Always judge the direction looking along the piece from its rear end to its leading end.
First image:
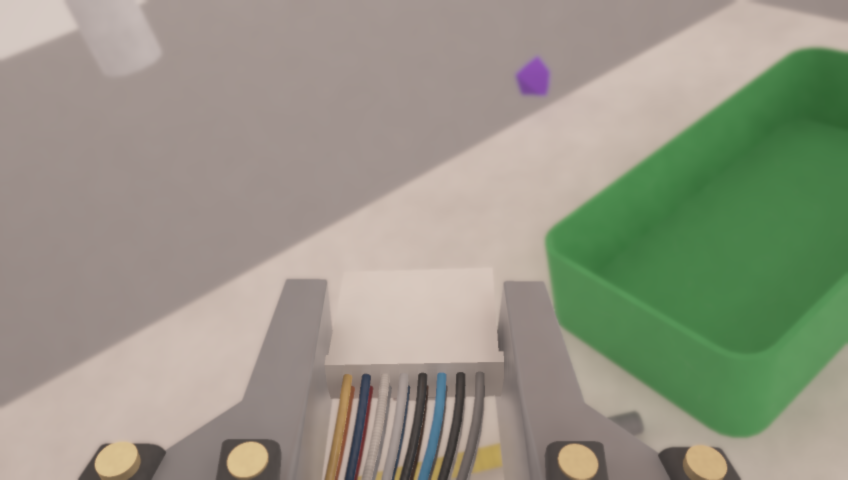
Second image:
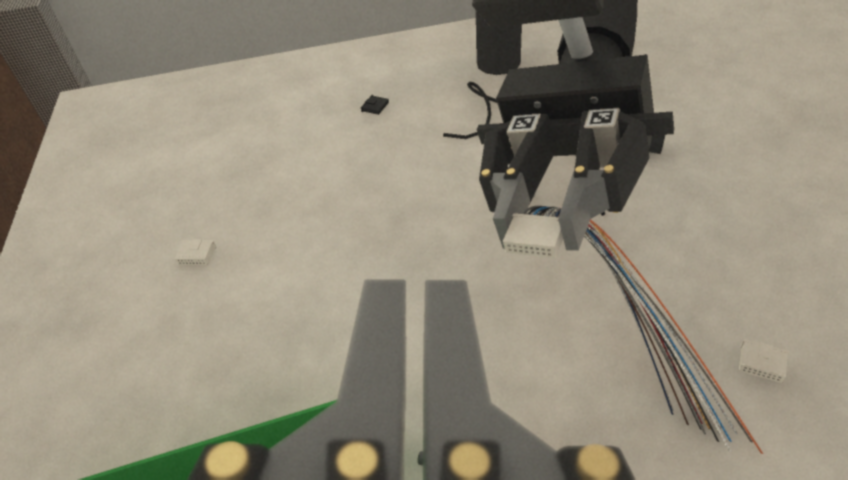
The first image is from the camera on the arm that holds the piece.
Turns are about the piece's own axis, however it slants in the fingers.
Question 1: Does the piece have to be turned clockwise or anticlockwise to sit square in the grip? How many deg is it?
5° clockwise
